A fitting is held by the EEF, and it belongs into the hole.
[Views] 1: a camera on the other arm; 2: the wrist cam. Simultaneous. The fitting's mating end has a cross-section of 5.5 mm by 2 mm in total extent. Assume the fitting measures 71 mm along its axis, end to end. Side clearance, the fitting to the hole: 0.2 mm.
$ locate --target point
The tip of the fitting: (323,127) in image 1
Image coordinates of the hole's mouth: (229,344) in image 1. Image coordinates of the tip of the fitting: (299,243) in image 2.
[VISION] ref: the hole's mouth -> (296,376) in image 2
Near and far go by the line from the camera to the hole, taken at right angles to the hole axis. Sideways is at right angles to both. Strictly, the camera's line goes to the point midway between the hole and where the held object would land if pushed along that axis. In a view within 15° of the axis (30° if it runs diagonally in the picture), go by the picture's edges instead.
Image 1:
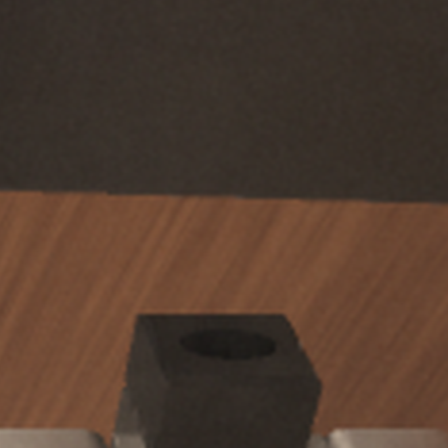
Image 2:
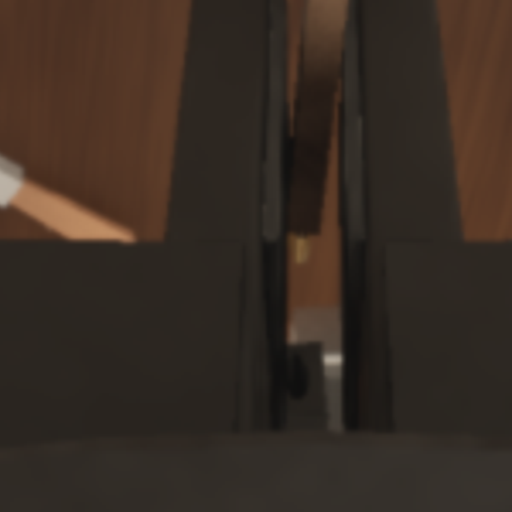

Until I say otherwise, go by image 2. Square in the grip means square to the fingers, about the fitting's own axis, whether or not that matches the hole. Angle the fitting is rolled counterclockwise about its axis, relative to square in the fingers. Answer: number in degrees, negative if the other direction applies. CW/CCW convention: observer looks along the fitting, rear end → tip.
0

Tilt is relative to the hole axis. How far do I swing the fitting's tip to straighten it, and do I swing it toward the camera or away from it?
2°, away from the camera

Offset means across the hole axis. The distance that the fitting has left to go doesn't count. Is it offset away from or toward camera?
Away

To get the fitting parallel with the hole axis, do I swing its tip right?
yes

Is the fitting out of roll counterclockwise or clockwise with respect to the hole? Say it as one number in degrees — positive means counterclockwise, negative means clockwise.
-4
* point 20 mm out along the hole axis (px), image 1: (288,85)
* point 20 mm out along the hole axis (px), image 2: (300,241)
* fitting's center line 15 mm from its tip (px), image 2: (312,117)
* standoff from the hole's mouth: 17.0 mm
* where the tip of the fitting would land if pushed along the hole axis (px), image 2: (296,356)
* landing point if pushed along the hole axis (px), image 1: (270,345)
